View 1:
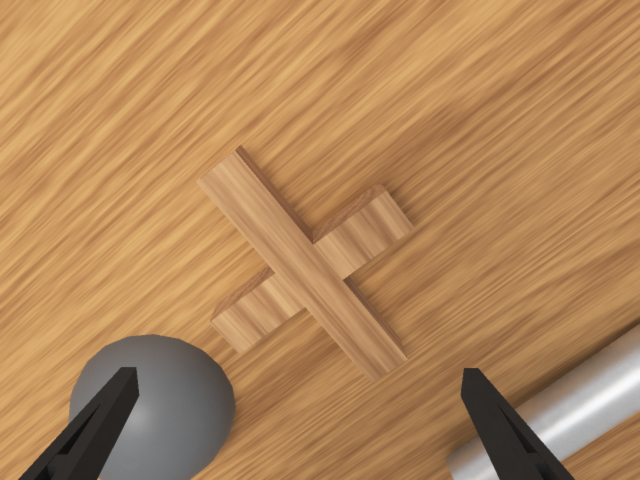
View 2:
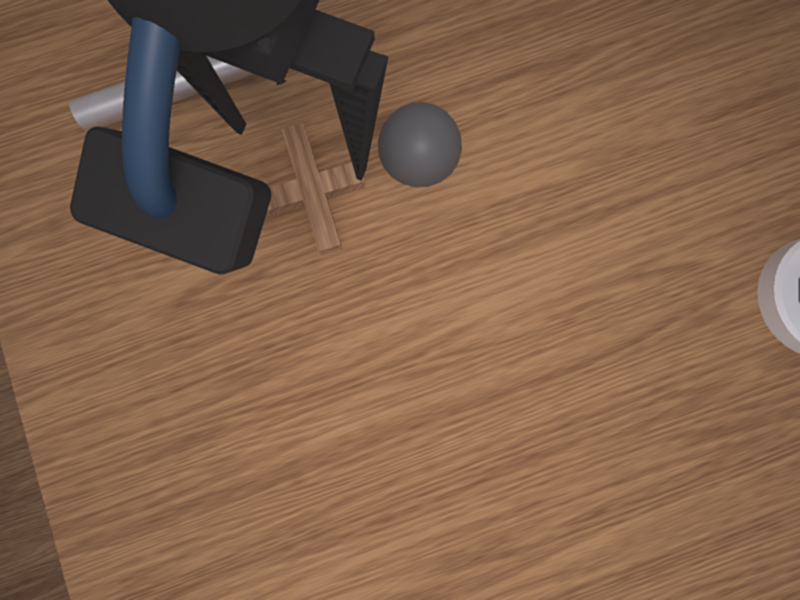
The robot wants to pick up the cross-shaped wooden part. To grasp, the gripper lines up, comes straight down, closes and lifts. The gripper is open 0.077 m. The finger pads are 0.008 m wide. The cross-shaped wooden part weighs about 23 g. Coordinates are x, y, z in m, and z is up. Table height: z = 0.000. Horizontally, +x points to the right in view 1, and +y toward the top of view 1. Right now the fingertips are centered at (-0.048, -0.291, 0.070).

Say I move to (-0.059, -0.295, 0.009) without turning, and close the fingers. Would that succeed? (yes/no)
yes

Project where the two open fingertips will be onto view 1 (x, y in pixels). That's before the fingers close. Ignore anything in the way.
(162, 292) and (378, 294)
